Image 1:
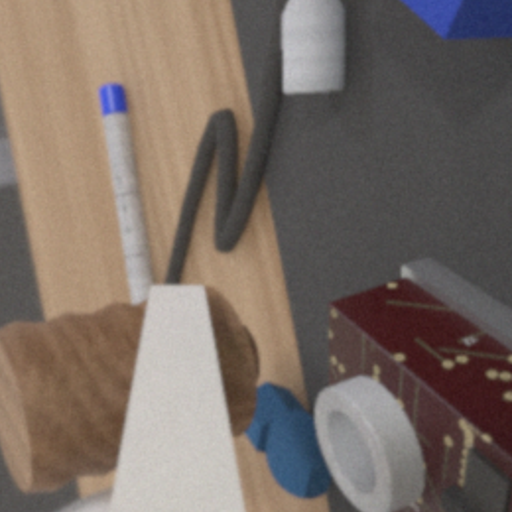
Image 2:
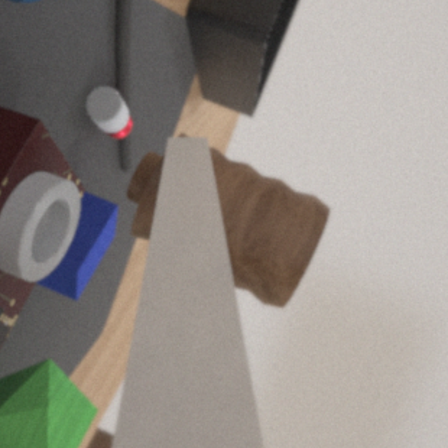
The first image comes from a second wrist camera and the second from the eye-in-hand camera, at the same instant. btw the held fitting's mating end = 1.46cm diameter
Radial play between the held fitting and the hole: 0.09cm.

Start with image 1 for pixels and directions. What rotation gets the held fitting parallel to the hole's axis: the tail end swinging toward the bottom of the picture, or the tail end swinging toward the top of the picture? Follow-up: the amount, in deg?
down, 4°

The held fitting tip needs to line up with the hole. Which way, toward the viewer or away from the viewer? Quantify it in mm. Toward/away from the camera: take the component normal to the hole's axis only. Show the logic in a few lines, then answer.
Image 1: leading end at [241, 354], hole at [349, 452]
Image 2: leading end at [139, 175], hole at [52, 231]
Let g be the gap along the axis, d the offset away from image 1's camera, and s the offset downward in image 1
s ≈ -25.0 mm
In image 1 it looks 12.0 mm out along the axis: 0.91 g + 0.4 d + 0.04 s = 12.0
In image 2 it looks -22.1 mm across the axis (down is positive): -0.85 d + 0.52 s = -22.1
Solving: g = 9.6 mm, d = 10.7 mm
=> toward, 10.7 mm

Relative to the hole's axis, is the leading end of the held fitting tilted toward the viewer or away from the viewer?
away
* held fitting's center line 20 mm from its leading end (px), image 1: [153, 376]
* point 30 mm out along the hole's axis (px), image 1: [205, 510]
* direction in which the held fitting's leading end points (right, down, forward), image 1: [0.89, -0.19, 0.41]
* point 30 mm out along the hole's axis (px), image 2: [165, 274]
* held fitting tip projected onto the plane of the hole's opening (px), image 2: [108, 164]
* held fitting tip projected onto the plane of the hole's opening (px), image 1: [282, 340]
